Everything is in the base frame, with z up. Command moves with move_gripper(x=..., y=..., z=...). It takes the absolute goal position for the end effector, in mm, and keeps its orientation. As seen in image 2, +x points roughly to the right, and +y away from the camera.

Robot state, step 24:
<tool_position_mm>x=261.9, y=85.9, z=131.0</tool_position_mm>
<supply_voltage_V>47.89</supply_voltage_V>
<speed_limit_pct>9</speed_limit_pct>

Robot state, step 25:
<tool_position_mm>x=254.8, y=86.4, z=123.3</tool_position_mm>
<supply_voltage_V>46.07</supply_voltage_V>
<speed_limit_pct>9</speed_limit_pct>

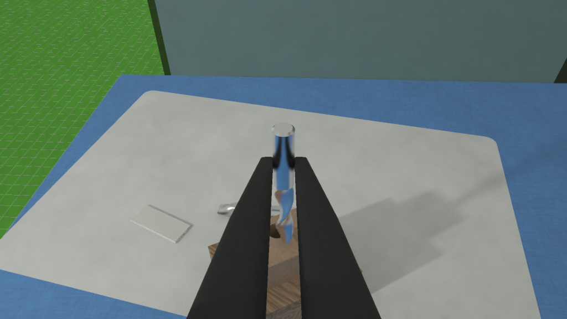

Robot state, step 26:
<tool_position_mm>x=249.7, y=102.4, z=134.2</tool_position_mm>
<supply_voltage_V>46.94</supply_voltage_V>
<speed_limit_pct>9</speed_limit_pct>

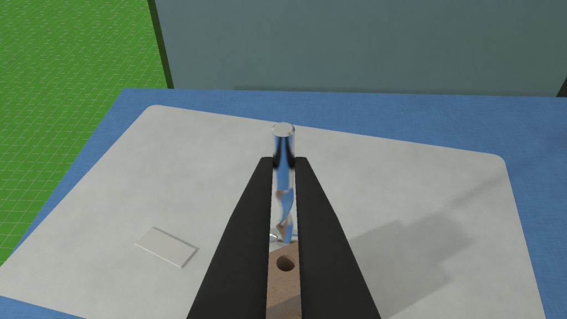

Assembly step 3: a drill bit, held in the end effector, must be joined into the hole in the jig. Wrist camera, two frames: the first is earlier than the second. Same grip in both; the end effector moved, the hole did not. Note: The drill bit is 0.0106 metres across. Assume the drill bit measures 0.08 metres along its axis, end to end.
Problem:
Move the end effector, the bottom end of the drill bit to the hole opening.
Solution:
move_gripper(x=250.3, y=94.4, z=119.6)

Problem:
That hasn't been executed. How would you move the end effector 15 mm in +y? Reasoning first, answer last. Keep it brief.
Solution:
Now at x=249.7, y=102.4, z=134.2
Move by x=0.0, y=15.0, z=0.0
x: 249.7 + 0.0 = 249.7
y: 102.4 + 15.0 = 117.4
z: 134.2 + 0.0 = 134.2
Final answer: move_gripper(x=249.7, y=117.4, z=134.2)
